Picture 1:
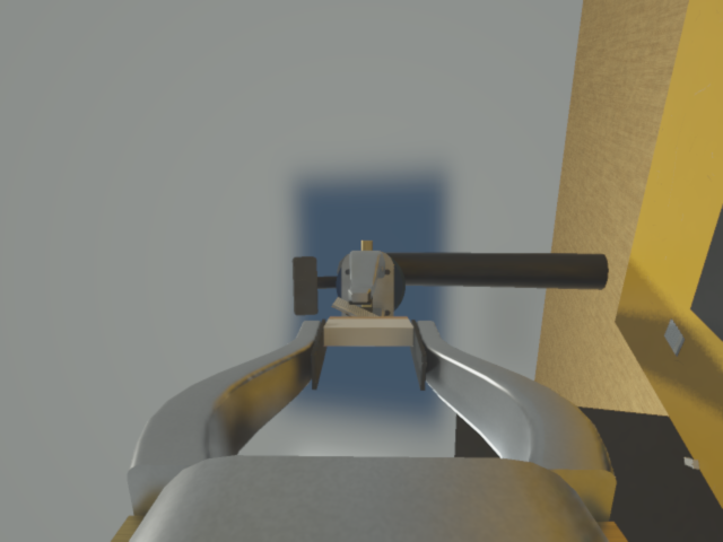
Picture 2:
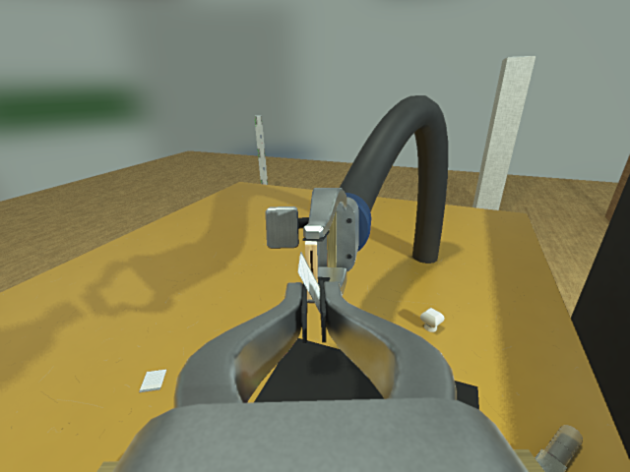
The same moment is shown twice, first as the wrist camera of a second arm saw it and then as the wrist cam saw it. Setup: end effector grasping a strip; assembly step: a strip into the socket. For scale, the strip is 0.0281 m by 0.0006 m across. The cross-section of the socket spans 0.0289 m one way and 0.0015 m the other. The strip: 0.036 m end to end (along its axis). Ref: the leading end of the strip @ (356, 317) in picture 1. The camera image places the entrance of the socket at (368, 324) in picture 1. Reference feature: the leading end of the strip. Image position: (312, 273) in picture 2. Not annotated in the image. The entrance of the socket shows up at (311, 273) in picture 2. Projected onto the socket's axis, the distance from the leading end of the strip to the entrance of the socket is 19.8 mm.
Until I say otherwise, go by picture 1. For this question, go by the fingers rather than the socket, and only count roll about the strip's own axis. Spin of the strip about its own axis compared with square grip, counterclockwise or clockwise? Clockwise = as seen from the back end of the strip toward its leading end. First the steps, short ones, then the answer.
Across its leading end, its midline runs from (332, 306) to (381, 329)
Square in the fingers, that would run from (330, 317) to (383, 318)
So it's rolled about 25° counterclockwise
Final answer: Counterclockwise
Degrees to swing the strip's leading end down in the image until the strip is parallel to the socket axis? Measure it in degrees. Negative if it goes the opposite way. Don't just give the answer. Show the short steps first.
Leading end at (356, 317)
30 mm back along its center line: (358, 308)
If it were straight, that would be at (358, 308)
The difference has a component of 0.2 px up in the image
At about 1.7 px/mm, that's 0.2 / 1.7 = 0.1 mm
Its back end leans asin(0.1 / 30) = 0° that way
Final answer: 0
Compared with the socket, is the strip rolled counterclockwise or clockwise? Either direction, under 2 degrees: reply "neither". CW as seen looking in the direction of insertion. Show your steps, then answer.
Across its leading end, its midline runs from (332, 306) to (381, 329)
Matched to the socket, that would run from (330, 317) to (383, 318)
So it's rolled about 25° counterclockwise
Final answer: Counterclockwise
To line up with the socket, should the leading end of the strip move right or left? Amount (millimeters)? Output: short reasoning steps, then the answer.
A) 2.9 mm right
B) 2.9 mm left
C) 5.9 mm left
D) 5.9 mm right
Leading end at (356, 317), socket at (368, 324)
Gap along the axis ≈ 19.8 mm
Pushed straight in, it lands at (355, 325)
Its miss has a component of 13.0 px left
Scale that way ≈ 2.22 px/mm
Offset = 13.0 / 2.22 = 5.9 mm
Final answer: D
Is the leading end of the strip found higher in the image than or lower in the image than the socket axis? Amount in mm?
Lower, 0.4 mm
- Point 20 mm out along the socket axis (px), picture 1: (368, 317)
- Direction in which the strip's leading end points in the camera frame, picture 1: [-0.02, 0.05, -1.00]
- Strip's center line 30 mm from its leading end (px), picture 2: (312, 293)
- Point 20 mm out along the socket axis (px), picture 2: (311, 284)
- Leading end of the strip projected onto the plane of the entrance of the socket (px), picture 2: (312, 264)
